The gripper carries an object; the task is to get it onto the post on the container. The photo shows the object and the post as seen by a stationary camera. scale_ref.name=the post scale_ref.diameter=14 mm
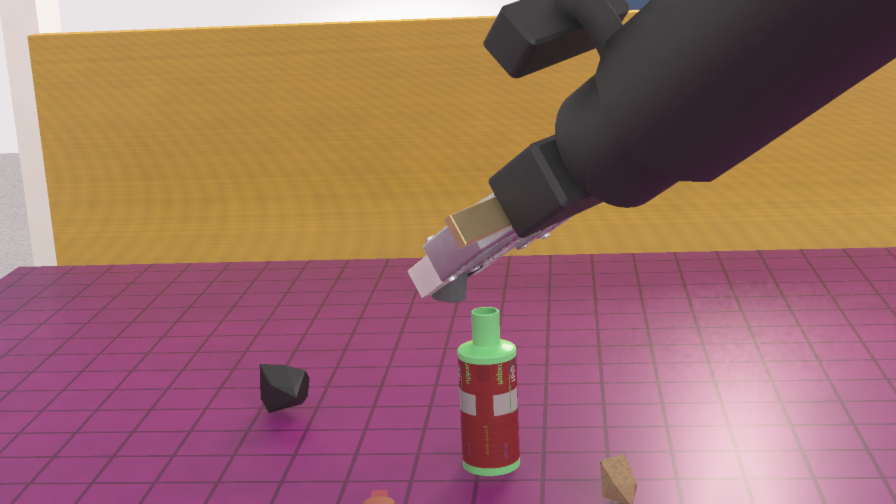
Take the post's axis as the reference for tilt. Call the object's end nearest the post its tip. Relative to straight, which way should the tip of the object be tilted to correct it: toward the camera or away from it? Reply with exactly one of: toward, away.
away
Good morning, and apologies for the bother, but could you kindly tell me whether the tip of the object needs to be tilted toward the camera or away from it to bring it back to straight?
Away
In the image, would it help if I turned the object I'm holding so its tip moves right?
Yes
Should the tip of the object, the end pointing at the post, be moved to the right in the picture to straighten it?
Yes
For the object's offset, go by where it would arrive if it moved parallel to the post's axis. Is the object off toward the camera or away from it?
away
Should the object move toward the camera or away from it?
toward
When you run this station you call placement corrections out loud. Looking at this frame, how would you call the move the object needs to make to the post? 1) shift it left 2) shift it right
2
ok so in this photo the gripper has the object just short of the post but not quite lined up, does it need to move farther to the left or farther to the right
farther to the right
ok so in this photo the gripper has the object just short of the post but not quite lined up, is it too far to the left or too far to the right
too far to the left
